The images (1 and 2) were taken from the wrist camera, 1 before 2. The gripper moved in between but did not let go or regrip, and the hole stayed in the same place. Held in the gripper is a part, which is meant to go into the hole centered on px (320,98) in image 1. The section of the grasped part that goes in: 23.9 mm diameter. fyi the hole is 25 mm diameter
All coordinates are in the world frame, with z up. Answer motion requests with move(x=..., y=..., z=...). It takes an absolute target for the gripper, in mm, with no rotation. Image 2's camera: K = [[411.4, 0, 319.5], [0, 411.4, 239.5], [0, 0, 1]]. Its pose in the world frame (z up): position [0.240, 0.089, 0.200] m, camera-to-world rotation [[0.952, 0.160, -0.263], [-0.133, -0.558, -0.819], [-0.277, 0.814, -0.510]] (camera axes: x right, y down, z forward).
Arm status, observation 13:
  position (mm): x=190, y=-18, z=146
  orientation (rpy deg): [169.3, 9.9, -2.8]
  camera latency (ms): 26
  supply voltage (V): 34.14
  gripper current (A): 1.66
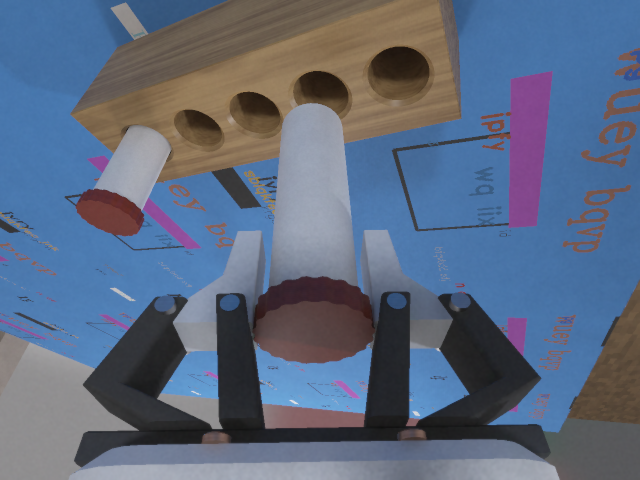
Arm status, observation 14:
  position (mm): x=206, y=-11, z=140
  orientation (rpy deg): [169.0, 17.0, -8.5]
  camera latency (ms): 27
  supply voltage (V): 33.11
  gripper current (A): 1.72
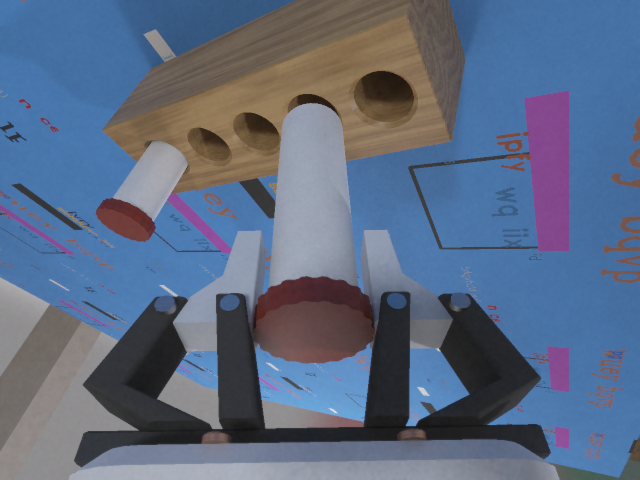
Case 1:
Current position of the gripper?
x=206, y=-11, z=140
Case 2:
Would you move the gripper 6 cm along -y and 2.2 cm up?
move(x=206, y=-71, z=162)
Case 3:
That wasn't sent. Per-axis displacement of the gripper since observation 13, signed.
x=16, y=7, z=-6
